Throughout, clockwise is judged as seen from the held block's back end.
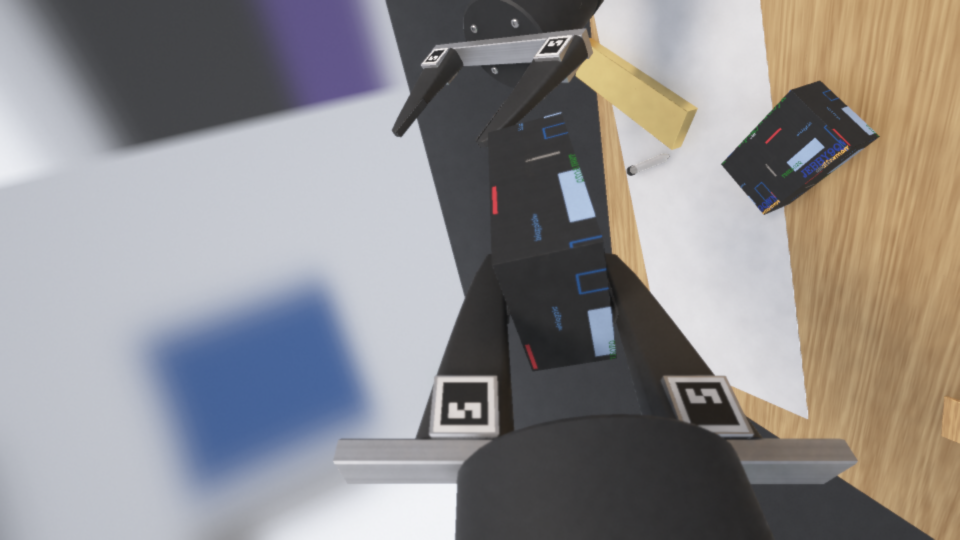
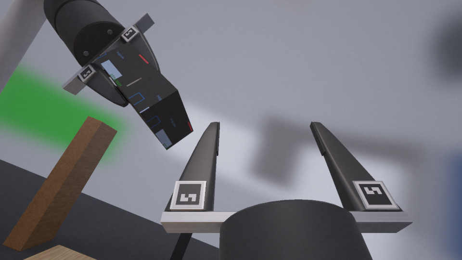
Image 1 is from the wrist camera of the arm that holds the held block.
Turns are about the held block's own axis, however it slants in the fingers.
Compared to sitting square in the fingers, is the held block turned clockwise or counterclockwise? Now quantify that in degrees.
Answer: counterclockwise, 16°
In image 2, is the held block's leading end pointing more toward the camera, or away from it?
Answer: toward
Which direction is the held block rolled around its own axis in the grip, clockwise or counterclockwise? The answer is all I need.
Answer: counterclockwise
